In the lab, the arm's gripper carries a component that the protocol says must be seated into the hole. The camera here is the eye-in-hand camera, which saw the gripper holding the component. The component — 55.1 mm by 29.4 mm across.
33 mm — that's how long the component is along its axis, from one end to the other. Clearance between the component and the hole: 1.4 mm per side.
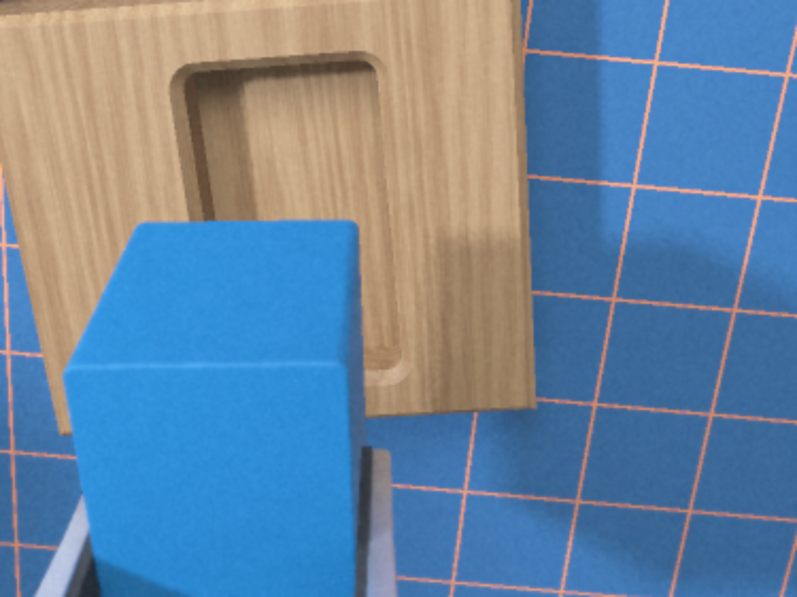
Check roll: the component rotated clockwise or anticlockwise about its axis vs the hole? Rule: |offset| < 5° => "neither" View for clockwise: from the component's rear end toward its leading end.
neither
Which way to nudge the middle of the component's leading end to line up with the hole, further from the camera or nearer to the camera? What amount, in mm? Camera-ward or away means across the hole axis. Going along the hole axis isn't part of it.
9 mm nearer
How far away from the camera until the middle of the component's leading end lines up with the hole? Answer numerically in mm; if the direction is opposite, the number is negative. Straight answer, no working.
-9
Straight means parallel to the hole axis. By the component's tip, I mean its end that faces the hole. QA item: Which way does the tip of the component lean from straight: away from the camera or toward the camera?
The tip leans 3° toward the camera.
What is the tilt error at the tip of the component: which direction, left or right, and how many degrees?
Left, 2°
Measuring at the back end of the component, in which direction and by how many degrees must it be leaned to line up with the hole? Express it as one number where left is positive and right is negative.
+2°
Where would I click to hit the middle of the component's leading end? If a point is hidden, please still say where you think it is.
(260, 395)
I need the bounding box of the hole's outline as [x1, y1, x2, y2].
[178, 61, 402, 384]
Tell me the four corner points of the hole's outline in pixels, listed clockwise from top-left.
(178, 75), (375, 61), (402, 374), (225, 384)
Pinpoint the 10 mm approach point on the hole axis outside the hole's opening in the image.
(289, 256)
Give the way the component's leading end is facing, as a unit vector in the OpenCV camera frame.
[0.00, -0.41, 0.91]
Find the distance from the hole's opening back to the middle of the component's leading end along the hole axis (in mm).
38
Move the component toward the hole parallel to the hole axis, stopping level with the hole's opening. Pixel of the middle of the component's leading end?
(290, 278)
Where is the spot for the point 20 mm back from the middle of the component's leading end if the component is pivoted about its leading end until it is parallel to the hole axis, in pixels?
(237, 482)
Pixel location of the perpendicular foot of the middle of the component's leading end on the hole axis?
(266, 341)
